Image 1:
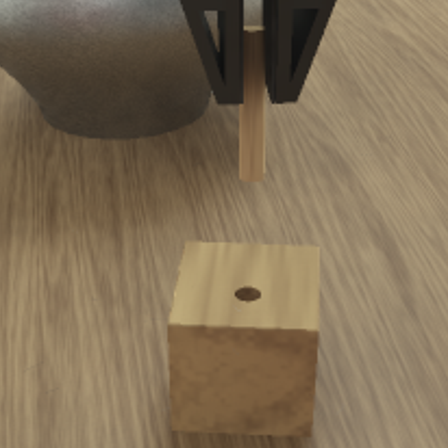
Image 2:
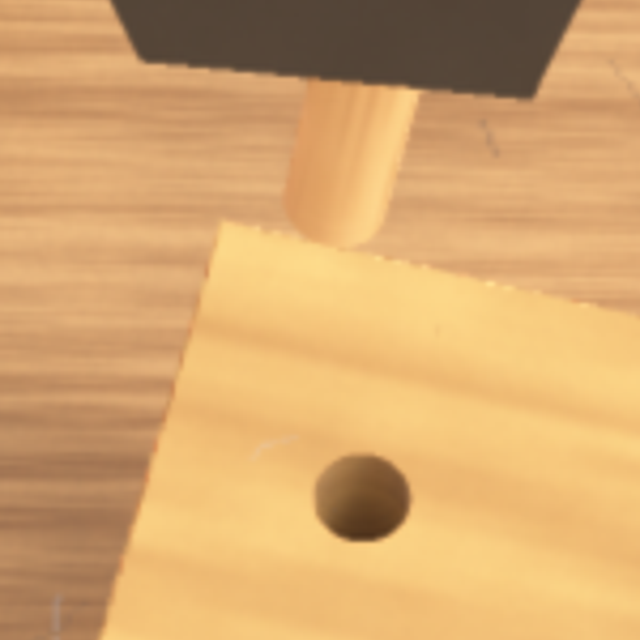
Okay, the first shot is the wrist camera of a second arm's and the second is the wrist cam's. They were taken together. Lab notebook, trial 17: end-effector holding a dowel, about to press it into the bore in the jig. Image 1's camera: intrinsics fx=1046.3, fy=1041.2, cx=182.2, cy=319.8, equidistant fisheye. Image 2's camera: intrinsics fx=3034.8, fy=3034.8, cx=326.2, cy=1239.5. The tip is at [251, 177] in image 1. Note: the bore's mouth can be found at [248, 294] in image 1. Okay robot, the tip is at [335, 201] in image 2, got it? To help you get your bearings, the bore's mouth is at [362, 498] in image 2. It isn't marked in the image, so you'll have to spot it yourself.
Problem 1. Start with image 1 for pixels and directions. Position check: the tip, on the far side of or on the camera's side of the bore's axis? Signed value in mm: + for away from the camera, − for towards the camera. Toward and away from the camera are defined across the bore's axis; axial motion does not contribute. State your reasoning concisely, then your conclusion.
Image 1: tip at [251, 177], bore at [248, 294]
Image 2: tip at [335, 201], bore at [362, 498]
Let g be the gap along the axis, d the offset away from image 1's camera, and s the offset to the right in image 1
s ≈ 0.5 mm
In image 1 it looks 23.7 mm out along the axis: 0.84 g + 0.55 d = 23.7
In image 2 it looks -2.3 mm across the axis (right is positive): 0.99 d - 0.13 s = -2.3
Solving: g = 29.7 mm, d = -2.3 mm
So: -2.3
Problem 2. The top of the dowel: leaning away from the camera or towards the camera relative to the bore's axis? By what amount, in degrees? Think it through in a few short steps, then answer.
Tip at [251, 177]
30 mm back along its center line: [251, 33]
If it were straight, that would be at [253, 38]
The difference has a component of 6.1 px away from the camera
At about 1.69 px/mm, that's 6.1 / 1.69 = 3.6 mm
Its top leans asin(3.6 / 30) = 7° that way, so its tip points towards the camera
So: 7° away
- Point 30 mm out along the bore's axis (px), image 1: [249, 172]
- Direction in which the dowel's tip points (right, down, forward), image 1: [0.03, 0.88, 0.47]
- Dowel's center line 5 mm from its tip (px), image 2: [349, 142]
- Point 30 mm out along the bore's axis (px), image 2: [380, 199]
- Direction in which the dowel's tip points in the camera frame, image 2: [-0.14, 0.25, 0.96]
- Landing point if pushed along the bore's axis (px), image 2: [323, 499]
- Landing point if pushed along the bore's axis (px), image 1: [250, 299]
